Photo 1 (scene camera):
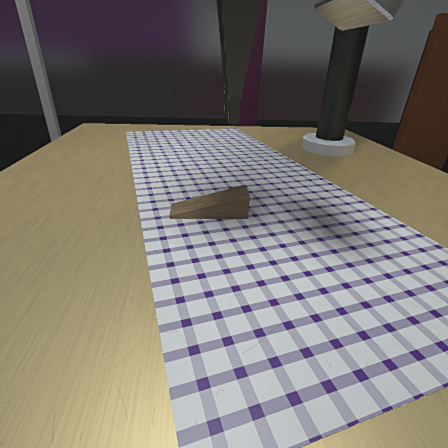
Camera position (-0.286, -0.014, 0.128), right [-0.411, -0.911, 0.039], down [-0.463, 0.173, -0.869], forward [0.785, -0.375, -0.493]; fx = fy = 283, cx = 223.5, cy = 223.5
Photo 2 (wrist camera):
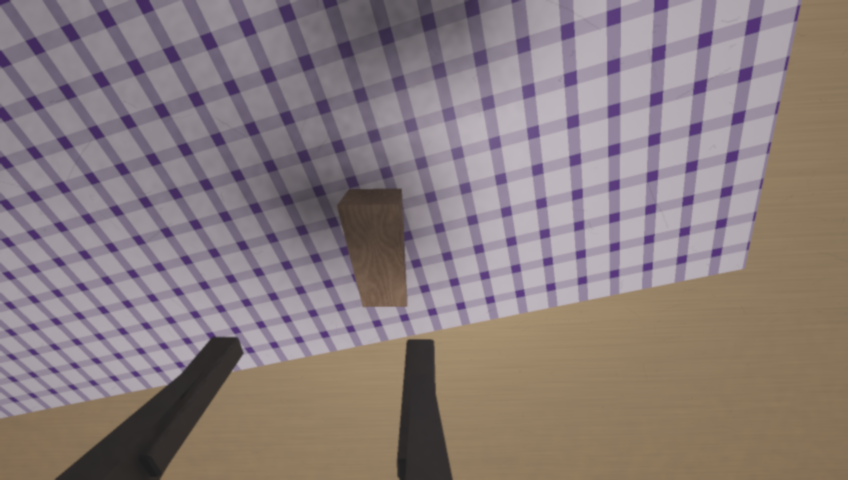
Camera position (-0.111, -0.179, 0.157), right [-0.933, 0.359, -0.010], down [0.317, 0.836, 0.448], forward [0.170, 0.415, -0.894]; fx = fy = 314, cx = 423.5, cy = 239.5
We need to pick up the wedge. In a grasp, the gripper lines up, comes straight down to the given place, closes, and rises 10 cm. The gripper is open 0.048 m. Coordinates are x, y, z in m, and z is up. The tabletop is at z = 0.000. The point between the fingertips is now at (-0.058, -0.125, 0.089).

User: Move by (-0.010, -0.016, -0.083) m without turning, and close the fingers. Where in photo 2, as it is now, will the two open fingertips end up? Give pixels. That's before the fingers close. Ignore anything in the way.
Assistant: (327, 194) and (422, 195)

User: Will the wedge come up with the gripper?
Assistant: Yes

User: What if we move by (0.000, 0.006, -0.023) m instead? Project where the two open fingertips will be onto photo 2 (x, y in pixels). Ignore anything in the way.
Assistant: (285, 309) and (416, 311)
